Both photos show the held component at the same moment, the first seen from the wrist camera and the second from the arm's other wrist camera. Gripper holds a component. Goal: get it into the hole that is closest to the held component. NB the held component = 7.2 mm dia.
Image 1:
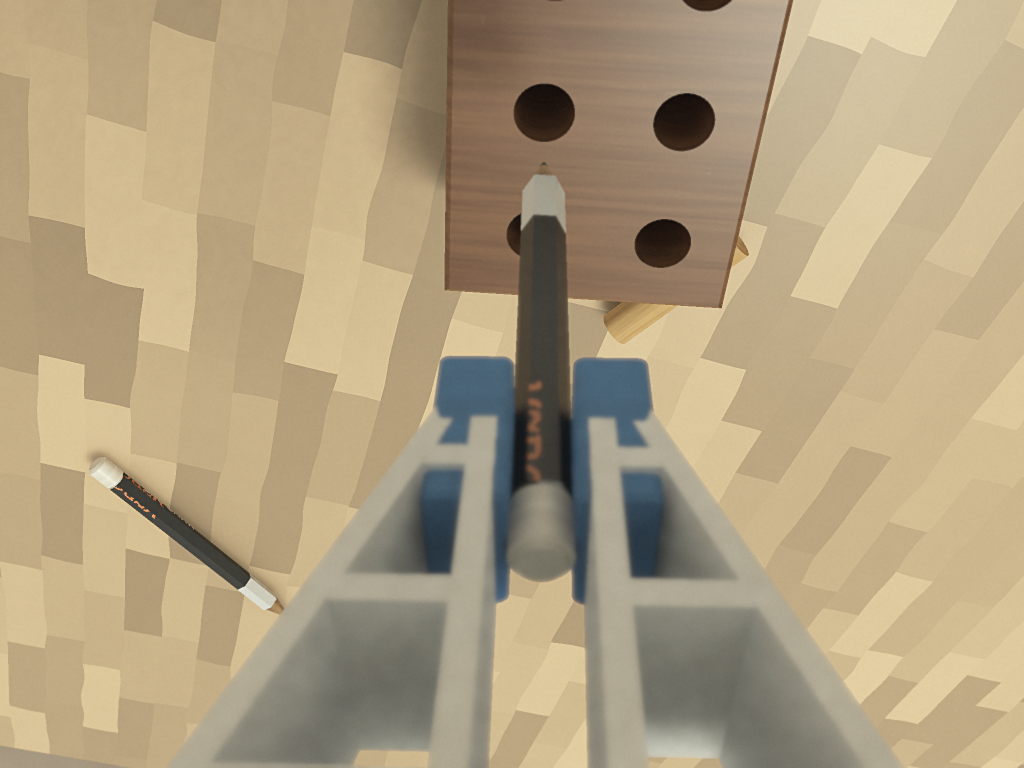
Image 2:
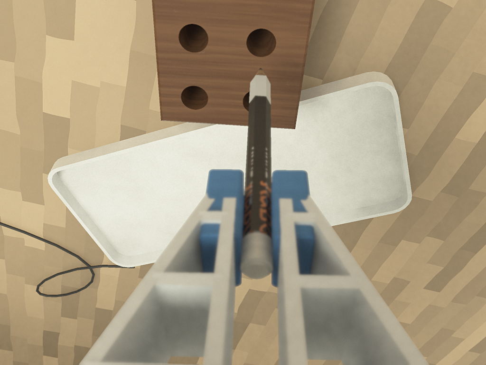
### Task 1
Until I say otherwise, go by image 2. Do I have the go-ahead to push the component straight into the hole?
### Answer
Yes. It's lined up and straight, so guide it straight in.
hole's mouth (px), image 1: (544, 113)
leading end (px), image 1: (543, 163)
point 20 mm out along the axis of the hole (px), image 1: (543, 159)
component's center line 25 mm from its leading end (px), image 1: (543, 233)
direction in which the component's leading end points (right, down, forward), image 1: [0.02, -0.63, 0.78]
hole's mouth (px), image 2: (261, 43)
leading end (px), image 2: (260, 68)
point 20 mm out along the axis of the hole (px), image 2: (261, 65)
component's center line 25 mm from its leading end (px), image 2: (259, 104)
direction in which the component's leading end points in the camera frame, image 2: [0.03, -0.67, 0.75]
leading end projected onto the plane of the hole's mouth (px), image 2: (260, 43)
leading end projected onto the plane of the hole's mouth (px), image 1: (544, 112)

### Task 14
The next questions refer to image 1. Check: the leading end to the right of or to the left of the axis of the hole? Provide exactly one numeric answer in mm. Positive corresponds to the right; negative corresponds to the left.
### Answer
0
